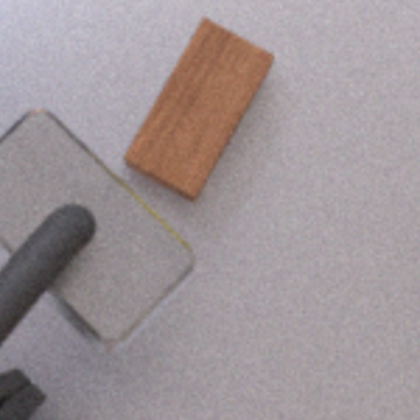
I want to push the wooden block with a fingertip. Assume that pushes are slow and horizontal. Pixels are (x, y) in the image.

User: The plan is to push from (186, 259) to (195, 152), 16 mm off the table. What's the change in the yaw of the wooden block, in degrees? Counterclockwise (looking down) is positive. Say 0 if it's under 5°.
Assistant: 0

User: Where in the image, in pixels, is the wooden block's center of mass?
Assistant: (198, 110)
